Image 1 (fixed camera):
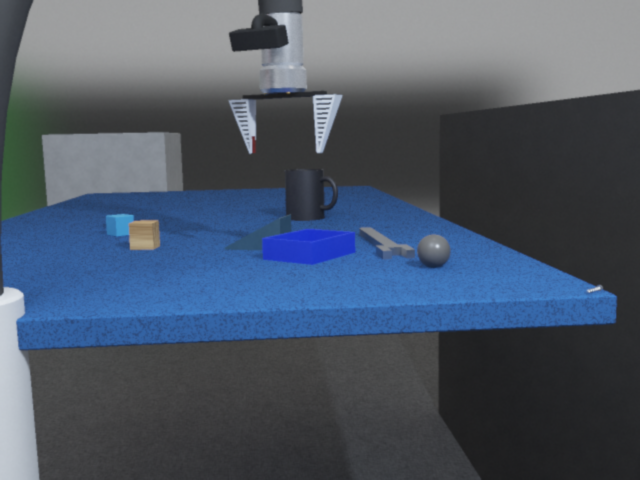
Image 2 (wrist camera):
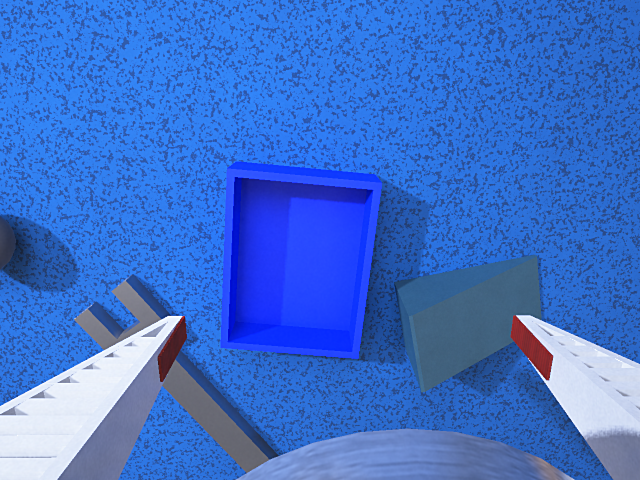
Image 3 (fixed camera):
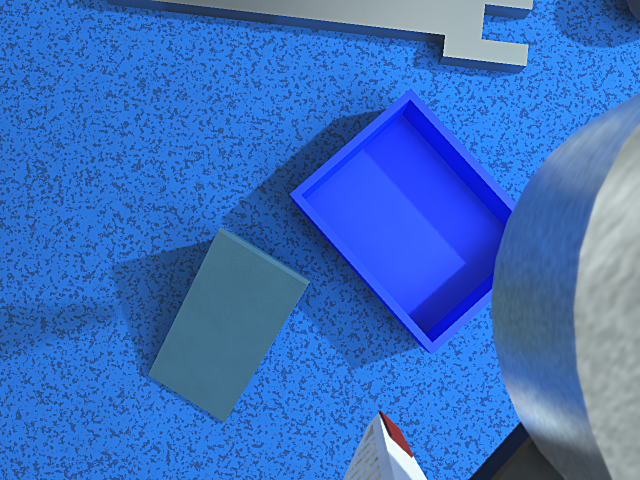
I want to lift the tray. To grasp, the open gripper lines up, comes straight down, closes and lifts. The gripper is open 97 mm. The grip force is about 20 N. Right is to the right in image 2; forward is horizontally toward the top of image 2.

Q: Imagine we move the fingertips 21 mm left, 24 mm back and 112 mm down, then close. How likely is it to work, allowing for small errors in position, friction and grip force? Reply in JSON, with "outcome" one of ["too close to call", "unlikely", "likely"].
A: {"outcome": "too close to call"}
